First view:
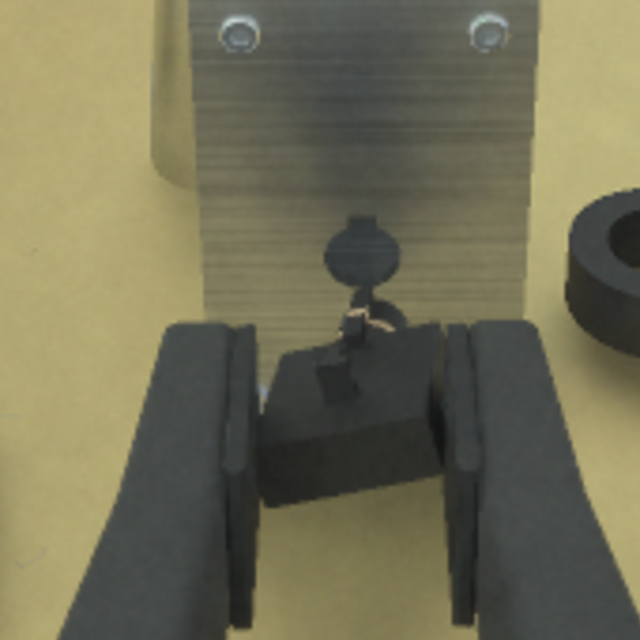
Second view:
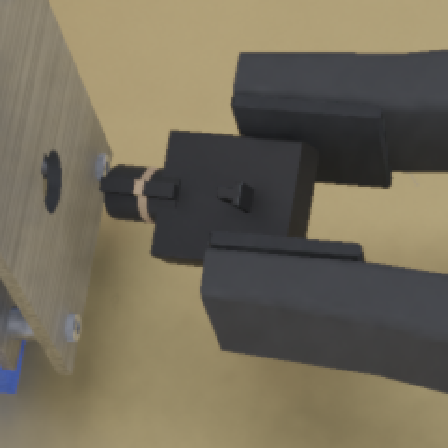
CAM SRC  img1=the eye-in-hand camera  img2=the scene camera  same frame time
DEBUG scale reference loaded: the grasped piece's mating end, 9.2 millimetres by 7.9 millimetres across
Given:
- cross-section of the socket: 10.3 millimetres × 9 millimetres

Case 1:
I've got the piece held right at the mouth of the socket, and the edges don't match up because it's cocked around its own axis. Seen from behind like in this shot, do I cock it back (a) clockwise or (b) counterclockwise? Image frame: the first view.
a
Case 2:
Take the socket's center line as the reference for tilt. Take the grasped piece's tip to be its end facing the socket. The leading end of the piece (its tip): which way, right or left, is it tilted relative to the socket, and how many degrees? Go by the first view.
Right, 7°
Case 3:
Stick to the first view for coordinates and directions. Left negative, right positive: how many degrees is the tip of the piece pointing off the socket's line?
7°
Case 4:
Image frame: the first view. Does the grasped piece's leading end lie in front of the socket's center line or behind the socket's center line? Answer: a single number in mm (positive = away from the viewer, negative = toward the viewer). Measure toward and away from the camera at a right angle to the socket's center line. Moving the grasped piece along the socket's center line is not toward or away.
+4
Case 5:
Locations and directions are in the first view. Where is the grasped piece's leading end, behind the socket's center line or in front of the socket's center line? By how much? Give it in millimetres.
behind, 4 mm
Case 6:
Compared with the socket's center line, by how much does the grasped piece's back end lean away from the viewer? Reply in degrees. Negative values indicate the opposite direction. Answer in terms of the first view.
-12
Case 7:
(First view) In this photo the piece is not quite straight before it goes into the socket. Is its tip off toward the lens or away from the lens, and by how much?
Away from the lens, 12°
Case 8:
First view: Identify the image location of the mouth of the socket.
(362, 257)
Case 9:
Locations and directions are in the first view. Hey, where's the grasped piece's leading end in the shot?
(375, 329)
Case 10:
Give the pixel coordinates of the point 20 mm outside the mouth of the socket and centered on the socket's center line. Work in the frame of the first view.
(364, 368)
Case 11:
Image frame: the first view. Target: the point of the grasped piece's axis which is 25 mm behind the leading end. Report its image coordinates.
(349, 441)
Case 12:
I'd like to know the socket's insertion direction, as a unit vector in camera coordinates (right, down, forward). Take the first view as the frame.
[-0.02, -0.46, 0.89]
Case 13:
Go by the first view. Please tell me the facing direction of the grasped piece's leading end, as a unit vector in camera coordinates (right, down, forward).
[0.10, -0.27, 0.96]
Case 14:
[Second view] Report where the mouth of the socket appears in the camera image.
(52, 182)
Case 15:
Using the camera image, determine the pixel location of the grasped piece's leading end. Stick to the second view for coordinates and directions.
(116, 191)
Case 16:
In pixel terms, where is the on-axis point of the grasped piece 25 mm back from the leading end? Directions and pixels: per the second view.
(275, 207)
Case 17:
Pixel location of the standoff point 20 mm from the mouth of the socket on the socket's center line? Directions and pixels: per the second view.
(190, 193)
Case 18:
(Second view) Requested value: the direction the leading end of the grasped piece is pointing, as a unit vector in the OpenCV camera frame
[-0.95, -0.14, 0.29]
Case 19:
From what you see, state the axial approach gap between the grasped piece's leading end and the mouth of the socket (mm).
8 mm
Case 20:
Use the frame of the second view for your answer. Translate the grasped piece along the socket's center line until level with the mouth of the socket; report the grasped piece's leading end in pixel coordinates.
(60, 187)
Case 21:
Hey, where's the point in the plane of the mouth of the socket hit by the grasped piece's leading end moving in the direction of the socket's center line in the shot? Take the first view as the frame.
(374, 285)
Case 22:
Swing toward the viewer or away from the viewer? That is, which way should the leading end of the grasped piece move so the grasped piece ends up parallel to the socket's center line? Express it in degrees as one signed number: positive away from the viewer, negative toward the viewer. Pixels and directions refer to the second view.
-14
